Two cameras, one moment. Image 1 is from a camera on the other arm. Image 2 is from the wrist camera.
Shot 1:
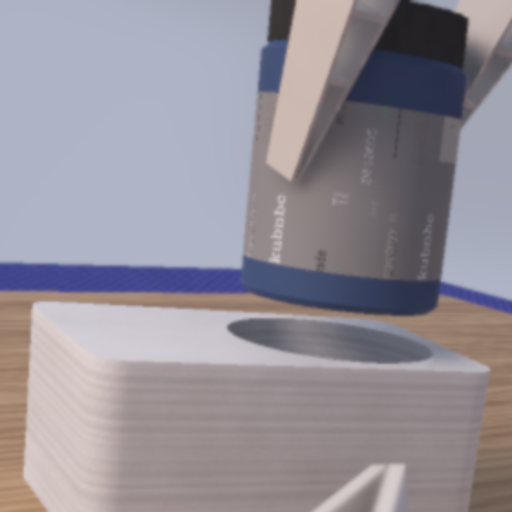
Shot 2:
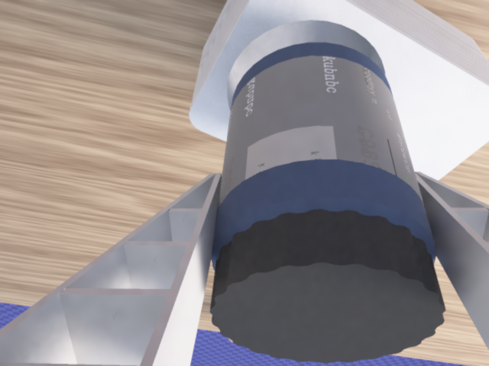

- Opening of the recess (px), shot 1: (330,339)
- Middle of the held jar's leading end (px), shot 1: (339,300)
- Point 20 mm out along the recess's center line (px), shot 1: (339,264)
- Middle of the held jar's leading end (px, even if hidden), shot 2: (309,110)
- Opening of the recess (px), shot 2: (304,95)
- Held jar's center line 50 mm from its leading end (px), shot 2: (317,233)
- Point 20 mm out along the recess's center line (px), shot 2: (308,131)
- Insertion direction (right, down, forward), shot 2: [0.04, -0.72, 0.69]
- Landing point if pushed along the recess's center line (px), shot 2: (307,91)
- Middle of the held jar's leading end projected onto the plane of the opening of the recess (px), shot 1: (334,340)
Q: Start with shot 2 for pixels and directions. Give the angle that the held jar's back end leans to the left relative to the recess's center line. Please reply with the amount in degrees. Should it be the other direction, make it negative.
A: 2
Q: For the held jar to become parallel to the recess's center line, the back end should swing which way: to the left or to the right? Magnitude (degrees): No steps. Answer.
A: Right, 2°
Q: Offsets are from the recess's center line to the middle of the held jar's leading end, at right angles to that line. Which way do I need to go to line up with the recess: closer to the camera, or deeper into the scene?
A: Deeper into the scene.
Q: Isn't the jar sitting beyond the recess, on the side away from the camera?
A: No
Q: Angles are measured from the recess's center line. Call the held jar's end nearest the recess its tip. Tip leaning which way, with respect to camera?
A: Toward the camera.
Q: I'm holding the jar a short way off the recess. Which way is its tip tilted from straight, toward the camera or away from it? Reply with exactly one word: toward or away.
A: toward
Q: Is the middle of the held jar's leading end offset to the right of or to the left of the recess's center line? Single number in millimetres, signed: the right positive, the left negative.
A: 1.1
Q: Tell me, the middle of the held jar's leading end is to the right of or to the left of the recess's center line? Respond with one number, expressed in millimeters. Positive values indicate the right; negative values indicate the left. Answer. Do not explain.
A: 1.1
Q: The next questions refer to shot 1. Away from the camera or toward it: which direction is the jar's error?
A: Toward the camera.
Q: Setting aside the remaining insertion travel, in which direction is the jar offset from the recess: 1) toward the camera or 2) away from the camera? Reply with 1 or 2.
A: 1
